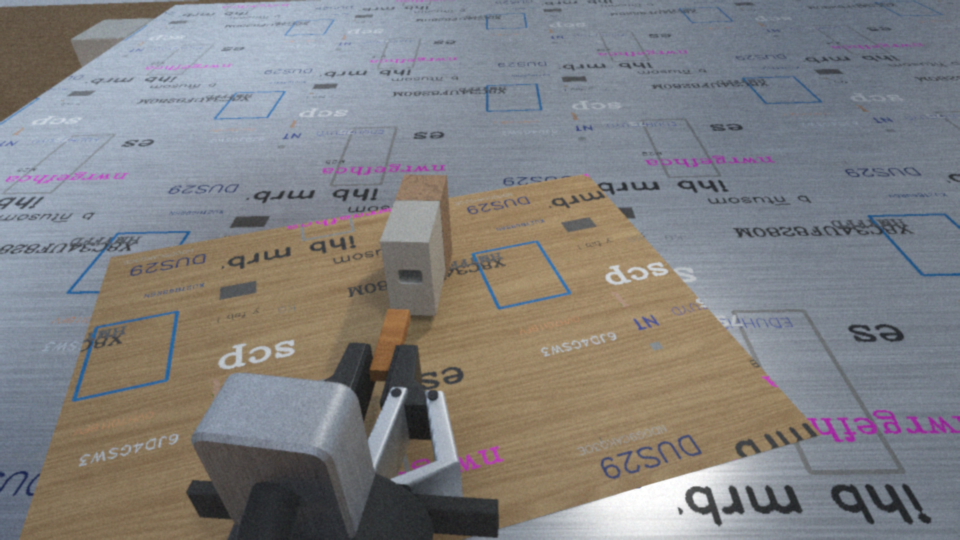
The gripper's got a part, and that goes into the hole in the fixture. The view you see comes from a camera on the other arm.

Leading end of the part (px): [399, 314]
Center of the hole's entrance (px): [410, 276]
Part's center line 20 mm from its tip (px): [391, 342]
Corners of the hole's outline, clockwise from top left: [397, 270], [421, 270], [422, 283], [399, 283]
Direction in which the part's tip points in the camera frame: [0.08, -0.61, 0.79]
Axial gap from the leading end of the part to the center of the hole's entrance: 31.7 mm
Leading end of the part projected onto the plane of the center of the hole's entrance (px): [410, 275]
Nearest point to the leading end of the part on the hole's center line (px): [399, 315]
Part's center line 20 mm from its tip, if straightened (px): [391, 342]
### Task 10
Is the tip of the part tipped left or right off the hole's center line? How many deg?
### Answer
Left, 1°
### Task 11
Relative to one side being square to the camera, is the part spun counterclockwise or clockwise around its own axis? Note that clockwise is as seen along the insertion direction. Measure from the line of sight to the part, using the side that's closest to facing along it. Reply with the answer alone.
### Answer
Counterclockwise
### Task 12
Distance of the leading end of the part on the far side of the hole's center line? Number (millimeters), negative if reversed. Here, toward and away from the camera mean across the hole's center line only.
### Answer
-0.7
